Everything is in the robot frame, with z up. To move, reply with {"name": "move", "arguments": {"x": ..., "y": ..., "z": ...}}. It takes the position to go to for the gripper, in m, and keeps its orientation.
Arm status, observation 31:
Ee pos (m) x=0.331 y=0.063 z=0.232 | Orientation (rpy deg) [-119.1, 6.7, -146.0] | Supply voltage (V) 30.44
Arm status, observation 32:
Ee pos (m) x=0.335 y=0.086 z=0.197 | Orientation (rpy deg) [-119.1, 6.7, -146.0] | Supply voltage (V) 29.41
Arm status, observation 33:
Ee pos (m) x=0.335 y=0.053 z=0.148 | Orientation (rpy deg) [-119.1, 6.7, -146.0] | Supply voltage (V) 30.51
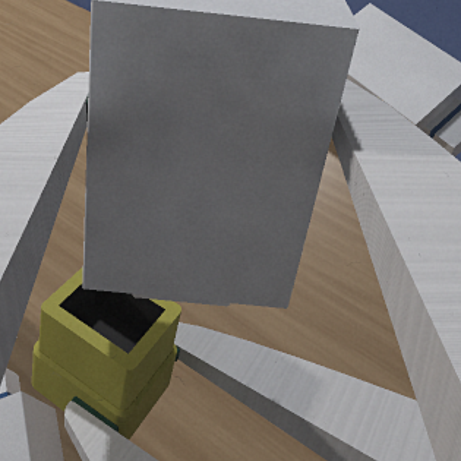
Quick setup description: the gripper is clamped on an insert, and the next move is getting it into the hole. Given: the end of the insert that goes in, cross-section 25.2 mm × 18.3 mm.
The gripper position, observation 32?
x=0.335 y=0.086 z=0.197
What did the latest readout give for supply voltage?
30.51 V
